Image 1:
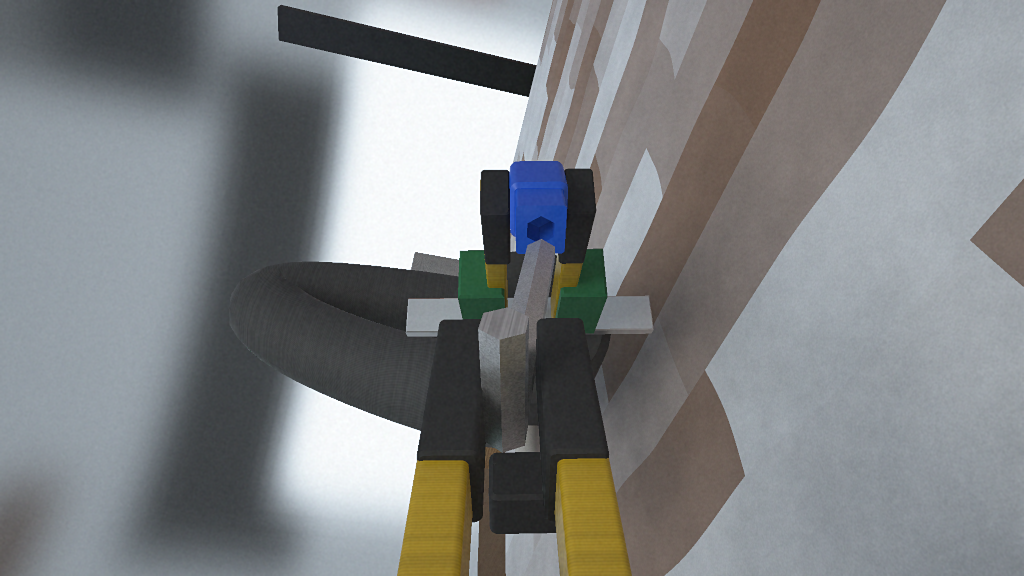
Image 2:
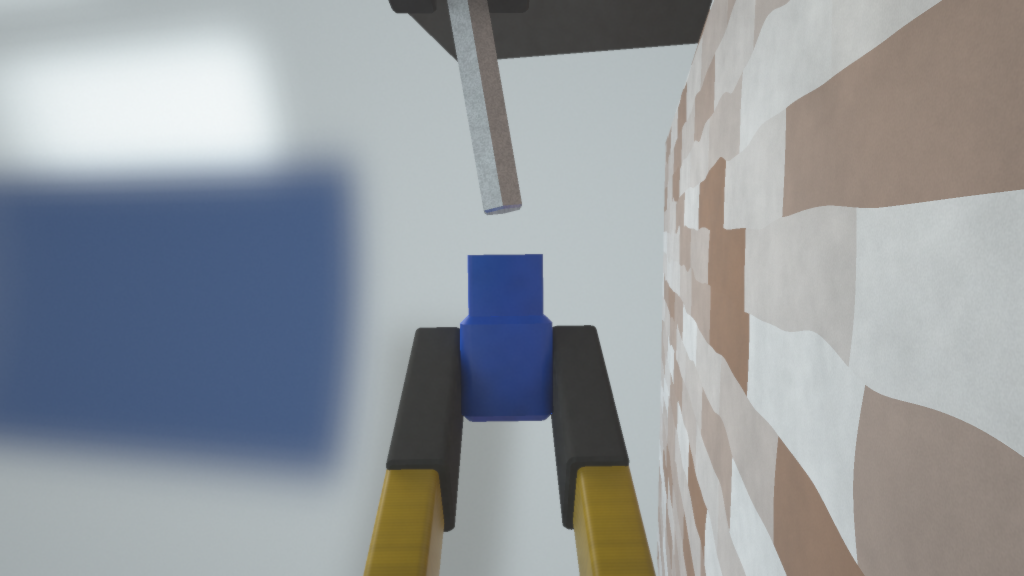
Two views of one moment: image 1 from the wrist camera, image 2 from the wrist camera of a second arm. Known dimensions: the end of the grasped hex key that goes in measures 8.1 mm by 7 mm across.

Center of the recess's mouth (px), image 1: (540, 230)
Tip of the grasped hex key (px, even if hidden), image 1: (541, 252)
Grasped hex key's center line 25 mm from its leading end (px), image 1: (529, 308)
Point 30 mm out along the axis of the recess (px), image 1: (548, 294)
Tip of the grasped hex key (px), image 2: (503, 211)
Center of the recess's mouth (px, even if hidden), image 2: (505, 255)
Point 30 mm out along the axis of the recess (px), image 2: (503, 93)
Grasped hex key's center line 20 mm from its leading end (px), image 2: (484, 102)
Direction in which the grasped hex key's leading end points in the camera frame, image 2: [0.17, 0.99, 0.02]
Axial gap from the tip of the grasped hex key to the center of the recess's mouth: 8.0 mm
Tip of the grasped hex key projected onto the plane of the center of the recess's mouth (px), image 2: (503, 255)
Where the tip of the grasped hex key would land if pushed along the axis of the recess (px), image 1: (539, 236)

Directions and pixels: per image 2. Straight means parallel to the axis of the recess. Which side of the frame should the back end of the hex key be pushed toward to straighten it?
Right

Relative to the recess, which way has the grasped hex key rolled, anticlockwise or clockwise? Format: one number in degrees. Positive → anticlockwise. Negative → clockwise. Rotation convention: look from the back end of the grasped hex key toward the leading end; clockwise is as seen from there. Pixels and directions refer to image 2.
0

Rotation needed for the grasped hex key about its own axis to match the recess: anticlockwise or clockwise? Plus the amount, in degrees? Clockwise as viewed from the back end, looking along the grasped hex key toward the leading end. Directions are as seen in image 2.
0 deg

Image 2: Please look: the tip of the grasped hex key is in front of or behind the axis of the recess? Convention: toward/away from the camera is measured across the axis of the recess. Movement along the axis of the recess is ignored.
In front

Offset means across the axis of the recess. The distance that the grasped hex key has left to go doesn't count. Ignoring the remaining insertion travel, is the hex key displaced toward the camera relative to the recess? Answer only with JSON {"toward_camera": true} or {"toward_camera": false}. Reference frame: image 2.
{"toward_camera": true}
